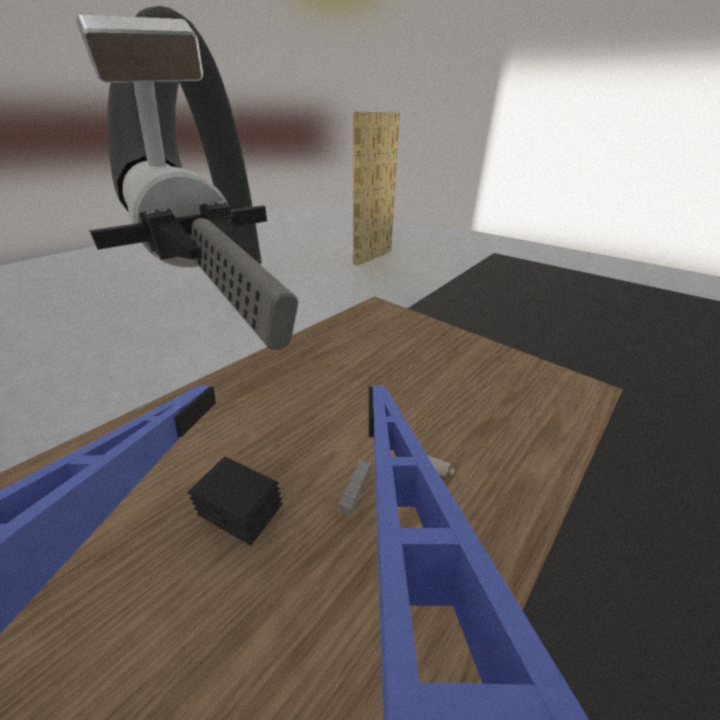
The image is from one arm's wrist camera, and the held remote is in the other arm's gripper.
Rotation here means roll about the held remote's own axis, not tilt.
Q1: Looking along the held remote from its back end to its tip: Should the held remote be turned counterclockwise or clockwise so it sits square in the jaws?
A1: Clockwise

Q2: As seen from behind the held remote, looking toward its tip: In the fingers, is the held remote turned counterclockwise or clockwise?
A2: Counterclockwise
